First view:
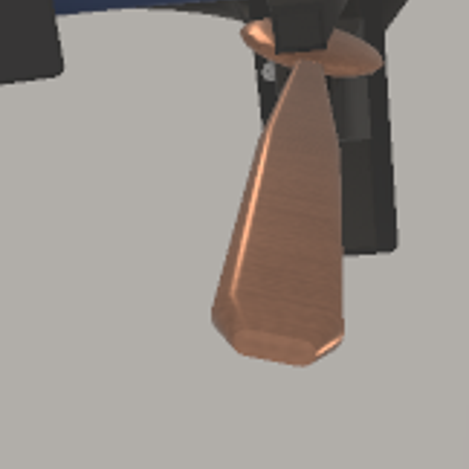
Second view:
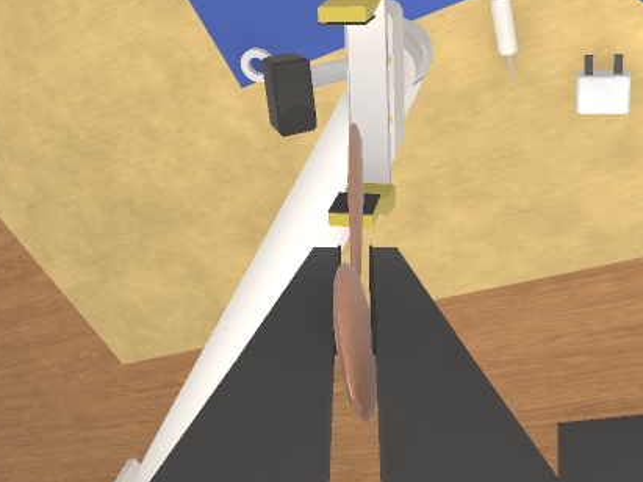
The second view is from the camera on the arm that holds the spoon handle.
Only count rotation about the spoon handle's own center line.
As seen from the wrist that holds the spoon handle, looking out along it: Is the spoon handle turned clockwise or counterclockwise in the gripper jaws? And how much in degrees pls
counterclockwise, 17°
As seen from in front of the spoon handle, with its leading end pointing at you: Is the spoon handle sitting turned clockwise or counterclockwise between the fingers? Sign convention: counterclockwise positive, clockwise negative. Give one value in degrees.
-17
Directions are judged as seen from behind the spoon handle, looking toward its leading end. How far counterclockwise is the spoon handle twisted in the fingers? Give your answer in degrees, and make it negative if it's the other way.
17
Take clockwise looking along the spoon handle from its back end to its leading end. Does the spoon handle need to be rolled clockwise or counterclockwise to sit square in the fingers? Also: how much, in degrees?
clockwise, 17°
